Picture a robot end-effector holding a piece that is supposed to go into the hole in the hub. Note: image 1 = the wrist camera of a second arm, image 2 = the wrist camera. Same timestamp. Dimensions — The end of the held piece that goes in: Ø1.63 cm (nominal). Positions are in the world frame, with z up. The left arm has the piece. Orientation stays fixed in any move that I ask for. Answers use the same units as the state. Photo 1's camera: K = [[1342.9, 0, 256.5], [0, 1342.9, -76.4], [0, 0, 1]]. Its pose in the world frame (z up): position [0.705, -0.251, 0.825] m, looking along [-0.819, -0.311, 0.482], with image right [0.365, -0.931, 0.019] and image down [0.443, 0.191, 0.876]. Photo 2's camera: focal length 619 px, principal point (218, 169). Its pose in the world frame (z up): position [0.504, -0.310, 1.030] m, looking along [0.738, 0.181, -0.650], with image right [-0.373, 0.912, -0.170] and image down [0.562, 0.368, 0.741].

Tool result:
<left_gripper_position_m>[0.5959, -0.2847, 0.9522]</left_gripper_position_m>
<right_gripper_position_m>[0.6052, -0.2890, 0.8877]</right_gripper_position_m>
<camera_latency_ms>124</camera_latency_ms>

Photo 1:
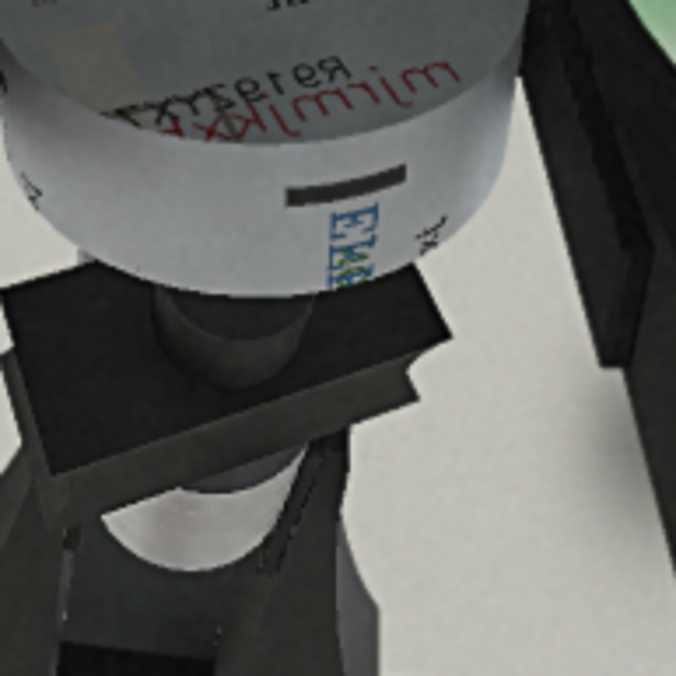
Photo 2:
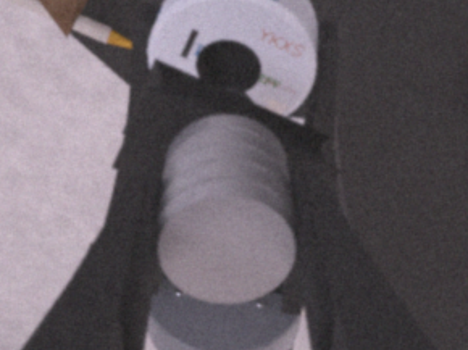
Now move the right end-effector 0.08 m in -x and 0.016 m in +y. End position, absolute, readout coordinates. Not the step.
[0.5252, -0.2730, 0.8877]
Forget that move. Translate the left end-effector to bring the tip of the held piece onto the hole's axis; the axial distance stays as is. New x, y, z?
[0.5962, -0.2866, 0.9522]
